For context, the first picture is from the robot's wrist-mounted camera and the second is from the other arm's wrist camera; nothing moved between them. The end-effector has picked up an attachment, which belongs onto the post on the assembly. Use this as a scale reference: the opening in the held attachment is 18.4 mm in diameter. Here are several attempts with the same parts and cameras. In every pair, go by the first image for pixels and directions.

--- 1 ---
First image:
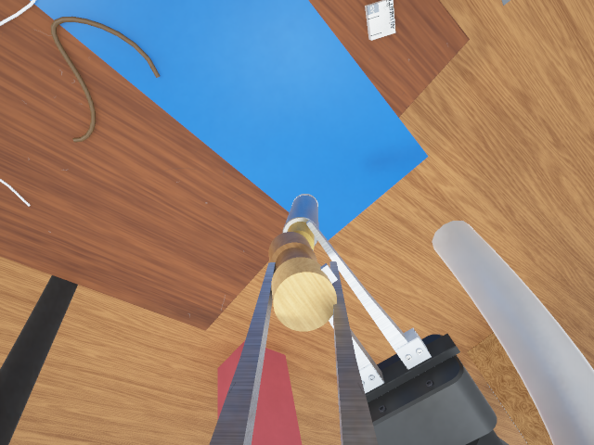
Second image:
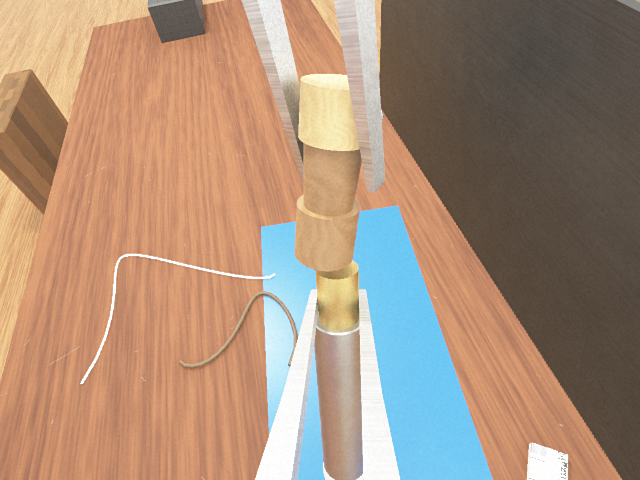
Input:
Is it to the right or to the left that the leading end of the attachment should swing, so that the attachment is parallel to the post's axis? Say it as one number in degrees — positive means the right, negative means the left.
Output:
9.0

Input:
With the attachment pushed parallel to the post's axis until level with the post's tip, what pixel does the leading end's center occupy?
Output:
[290, 249]

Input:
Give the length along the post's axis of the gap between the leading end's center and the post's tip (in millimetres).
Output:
6 mm

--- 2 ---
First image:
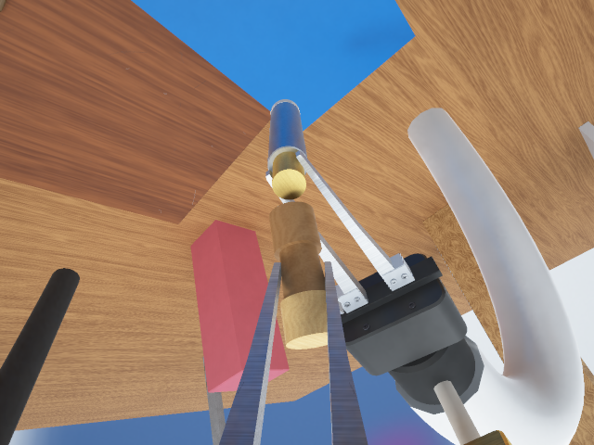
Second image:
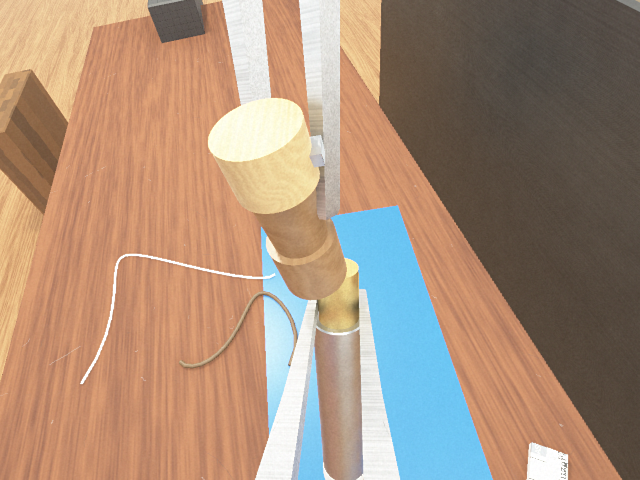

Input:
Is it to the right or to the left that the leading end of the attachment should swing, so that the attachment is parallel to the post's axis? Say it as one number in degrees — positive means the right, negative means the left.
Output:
5.9

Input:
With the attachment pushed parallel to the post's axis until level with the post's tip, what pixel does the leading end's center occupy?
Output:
[291, 209]

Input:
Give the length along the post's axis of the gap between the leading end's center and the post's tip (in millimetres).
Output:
5 mm

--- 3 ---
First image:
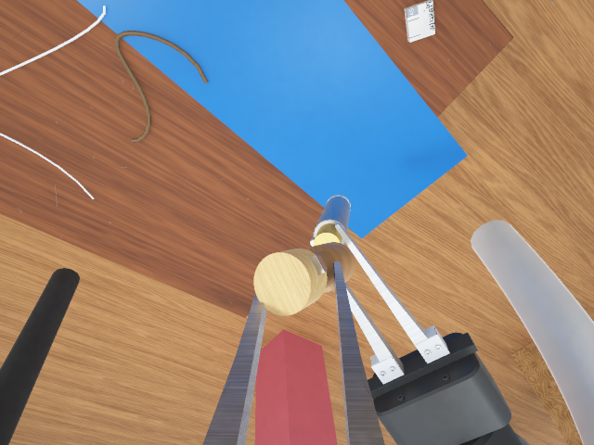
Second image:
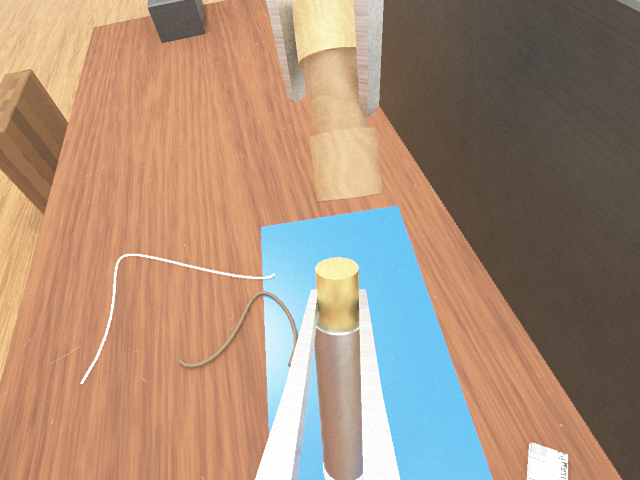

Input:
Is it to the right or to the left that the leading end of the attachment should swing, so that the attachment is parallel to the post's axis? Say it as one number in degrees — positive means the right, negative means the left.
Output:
-16.8

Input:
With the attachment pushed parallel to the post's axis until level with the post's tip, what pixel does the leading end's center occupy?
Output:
[337, 246]

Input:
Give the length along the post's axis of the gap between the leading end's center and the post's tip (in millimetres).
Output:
32 mm
